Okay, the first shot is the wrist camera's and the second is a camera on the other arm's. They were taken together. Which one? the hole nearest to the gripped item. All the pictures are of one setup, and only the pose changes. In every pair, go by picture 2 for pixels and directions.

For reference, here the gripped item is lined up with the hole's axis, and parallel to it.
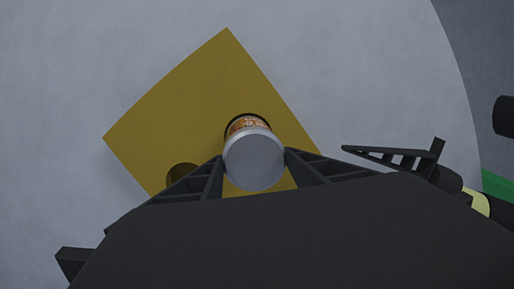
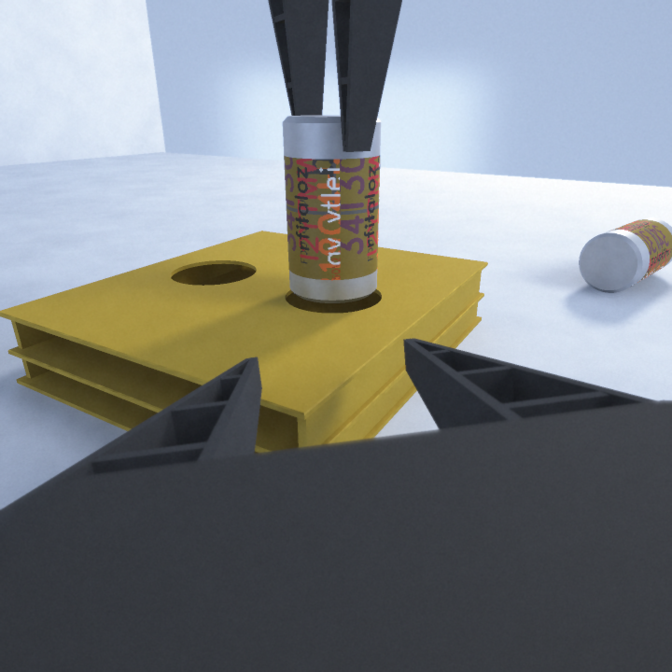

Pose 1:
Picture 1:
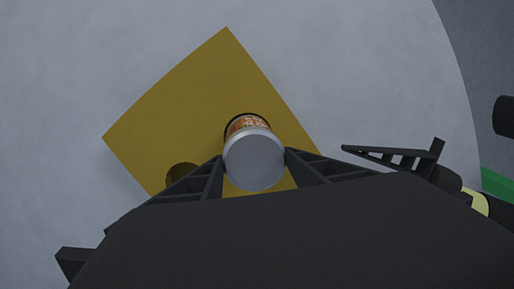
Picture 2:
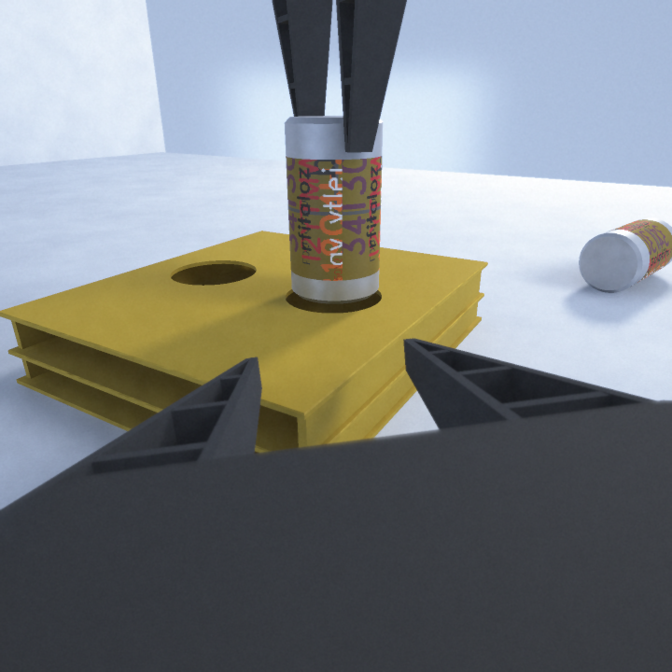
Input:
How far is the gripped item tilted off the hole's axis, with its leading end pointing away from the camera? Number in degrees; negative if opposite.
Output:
0
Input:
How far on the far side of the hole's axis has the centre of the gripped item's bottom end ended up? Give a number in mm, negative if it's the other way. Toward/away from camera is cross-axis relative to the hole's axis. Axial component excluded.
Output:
-0.1
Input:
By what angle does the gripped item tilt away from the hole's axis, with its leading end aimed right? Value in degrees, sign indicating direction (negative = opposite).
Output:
0
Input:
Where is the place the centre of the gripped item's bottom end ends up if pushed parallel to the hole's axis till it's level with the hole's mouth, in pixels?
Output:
[335, 295]

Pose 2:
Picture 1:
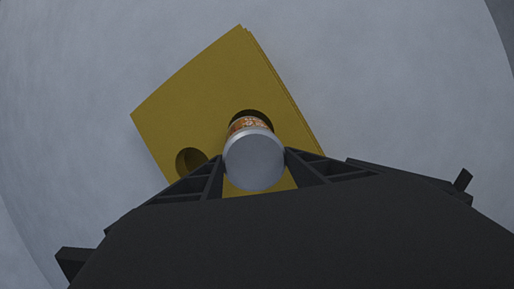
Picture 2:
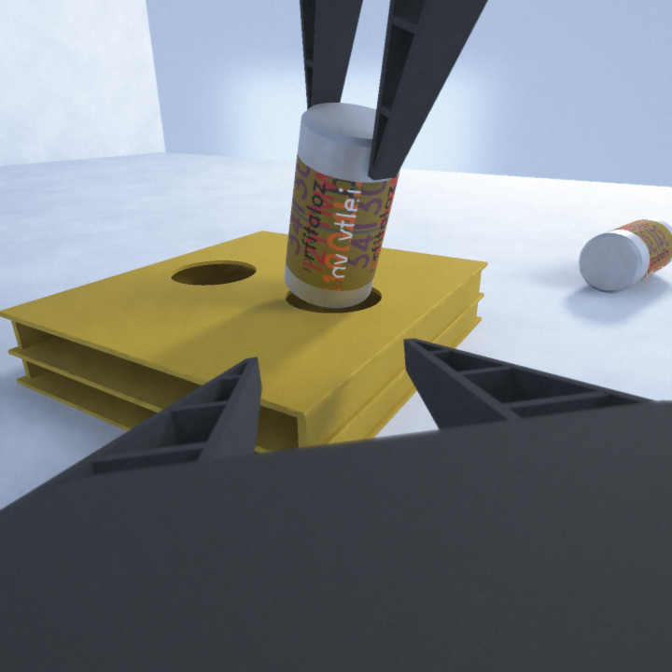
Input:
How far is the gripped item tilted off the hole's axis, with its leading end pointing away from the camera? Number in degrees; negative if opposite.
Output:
17
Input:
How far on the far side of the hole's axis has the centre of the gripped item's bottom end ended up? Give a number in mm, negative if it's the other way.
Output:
-1.2
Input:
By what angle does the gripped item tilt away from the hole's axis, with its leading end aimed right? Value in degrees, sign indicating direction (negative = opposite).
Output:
-9
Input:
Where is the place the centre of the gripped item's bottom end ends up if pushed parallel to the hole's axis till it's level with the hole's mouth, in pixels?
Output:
[327, 296]
